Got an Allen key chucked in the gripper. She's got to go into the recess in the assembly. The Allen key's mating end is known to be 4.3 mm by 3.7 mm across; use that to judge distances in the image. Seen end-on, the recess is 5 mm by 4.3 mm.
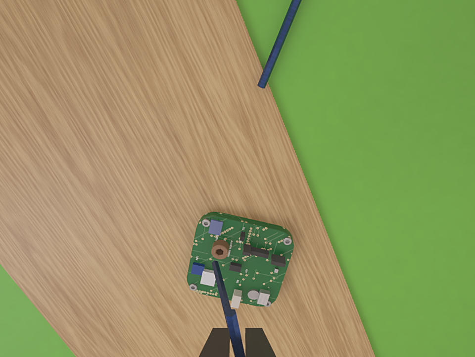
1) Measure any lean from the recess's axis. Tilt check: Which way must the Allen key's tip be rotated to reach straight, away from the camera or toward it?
The tip must be rotated 9° toward the camera.
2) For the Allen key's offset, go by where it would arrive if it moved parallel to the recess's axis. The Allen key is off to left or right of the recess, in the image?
Left
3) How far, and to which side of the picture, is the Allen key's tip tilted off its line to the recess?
14° to the left
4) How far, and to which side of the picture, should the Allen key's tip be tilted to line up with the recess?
14° to the right
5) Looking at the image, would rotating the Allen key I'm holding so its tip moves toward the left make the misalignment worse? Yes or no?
Yes
